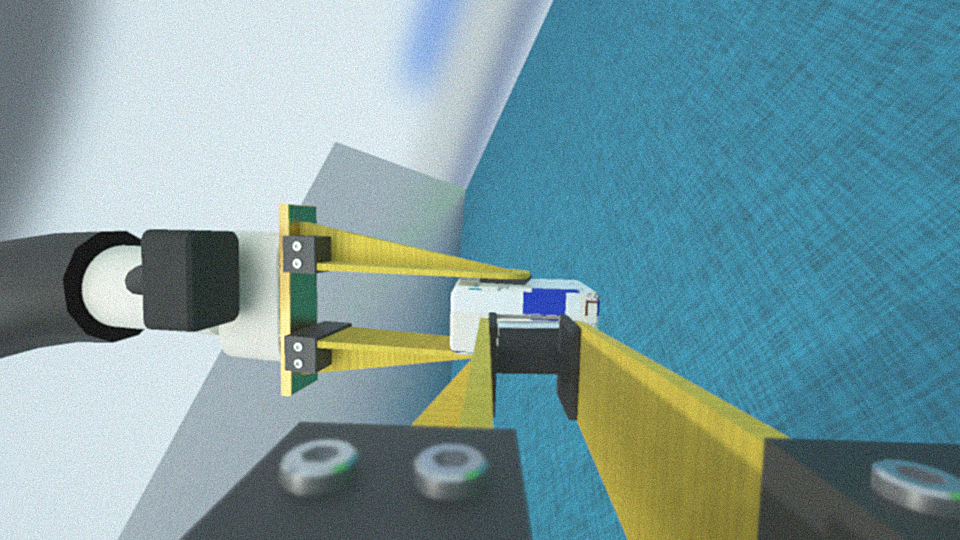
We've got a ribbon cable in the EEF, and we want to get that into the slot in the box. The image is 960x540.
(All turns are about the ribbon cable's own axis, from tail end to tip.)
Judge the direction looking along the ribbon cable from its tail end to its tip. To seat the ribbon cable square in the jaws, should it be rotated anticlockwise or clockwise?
Clockwise
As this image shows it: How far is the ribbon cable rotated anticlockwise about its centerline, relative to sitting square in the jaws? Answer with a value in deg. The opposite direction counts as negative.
2
